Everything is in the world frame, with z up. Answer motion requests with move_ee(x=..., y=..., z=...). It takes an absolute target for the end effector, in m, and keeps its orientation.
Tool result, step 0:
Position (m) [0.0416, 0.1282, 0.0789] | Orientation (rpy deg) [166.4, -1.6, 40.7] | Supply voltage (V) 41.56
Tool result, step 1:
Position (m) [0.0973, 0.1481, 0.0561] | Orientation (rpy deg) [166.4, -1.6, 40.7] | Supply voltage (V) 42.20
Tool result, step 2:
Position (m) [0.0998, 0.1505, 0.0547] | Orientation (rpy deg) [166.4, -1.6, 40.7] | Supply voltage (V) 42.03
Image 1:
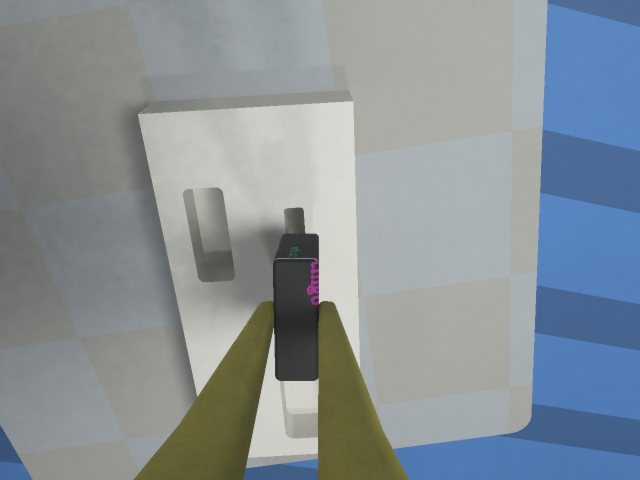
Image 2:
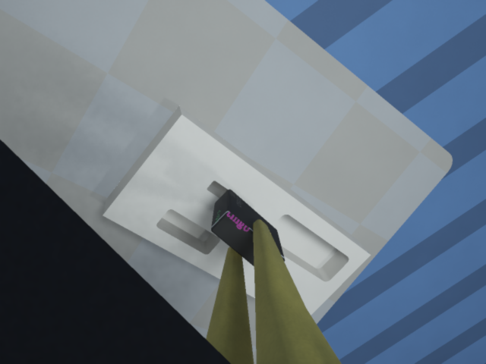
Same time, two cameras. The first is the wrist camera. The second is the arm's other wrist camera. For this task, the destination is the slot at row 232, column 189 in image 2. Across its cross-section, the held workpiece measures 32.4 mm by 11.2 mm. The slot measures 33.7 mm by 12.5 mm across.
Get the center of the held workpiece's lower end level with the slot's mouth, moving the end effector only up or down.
move_ee(x=0.0998, y=0.1505, z=0.0388)
